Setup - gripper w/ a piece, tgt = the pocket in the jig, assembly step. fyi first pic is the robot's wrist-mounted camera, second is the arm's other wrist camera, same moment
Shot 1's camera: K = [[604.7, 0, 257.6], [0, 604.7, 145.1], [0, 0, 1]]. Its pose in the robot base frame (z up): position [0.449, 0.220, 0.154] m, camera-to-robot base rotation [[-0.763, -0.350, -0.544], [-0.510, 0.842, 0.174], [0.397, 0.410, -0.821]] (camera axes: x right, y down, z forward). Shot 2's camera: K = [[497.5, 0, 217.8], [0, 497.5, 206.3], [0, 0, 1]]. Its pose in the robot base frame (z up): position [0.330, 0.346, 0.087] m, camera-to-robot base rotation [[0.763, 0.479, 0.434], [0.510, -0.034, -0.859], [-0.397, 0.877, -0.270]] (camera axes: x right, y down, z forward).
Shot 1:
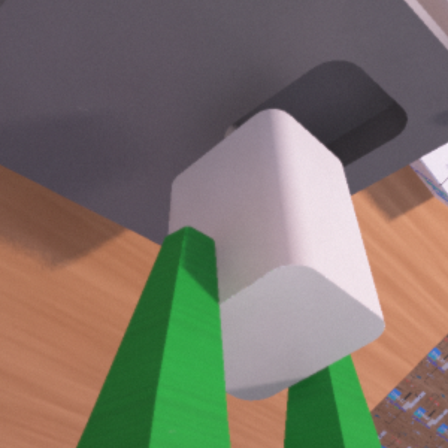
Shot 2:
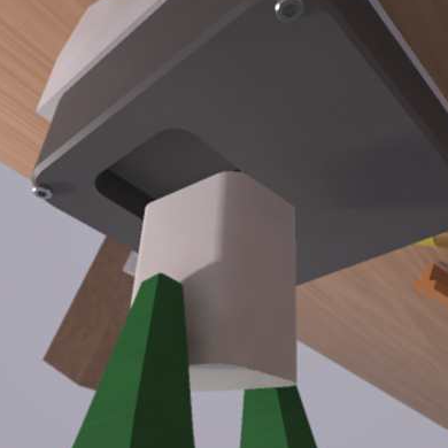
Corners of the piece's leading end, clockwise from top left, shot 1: (162, 187), (273, 100), (351, 170), (243, 244)
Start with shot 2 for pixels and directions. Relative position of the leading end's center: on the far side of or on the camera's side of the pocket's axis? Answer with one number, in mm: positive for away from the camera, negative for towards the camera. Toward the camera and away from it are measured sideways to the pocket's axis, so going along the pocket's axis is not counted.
-4.4
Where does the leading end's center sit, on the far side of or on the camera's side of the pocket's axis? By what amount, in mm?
4.4 mm to the camera's side
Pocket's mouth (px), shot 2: (169, 184)
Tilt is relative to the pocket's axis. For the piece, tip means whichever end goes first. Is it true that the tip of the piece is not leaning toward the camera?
No
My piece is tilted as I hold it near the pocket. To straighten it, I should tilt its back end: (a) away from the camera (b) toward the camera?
b
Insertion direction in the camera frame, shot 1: [-0.05, -0.73, 0.68]
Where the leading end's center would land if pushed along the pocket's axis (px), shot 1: (254, 143)
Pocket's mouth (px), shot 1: (315, 131)
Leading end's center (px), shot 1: (257, 179)
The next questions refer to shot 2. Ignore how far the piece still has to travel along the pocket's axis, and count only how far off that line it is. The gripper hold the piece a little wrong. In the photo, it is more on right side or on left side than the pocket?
Right side
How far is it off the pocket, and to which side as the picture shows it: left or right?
12.4 mm to the right
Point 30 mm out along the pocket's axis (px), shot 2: (154, 291)
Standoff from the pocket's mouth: 9.9 mm
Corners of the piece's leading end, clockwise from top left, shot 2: (137, 208), (234, 166), (303, 212), (207, 242)
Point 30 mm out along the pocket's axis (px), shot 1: (334, 253)
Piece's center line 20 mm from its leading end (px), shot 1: (264, 253)
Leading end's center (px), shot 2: (219, 210)
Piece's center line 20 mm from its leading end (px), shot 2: (213, 293)
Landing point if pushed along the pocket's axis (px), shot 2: (220, 177)
